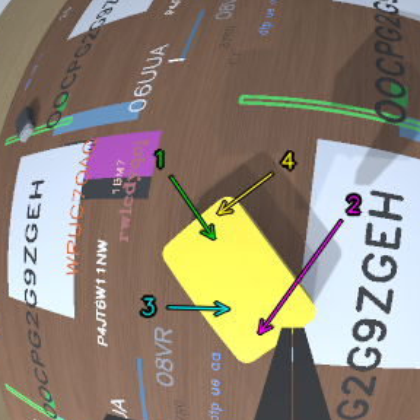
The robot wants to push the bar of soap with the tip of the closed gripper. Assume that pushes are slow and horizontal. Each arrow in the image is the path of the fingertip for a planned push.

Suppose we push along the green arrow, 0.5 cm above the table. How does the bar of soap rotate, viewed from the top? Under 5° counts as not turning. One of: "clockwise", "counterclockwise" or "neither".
neither
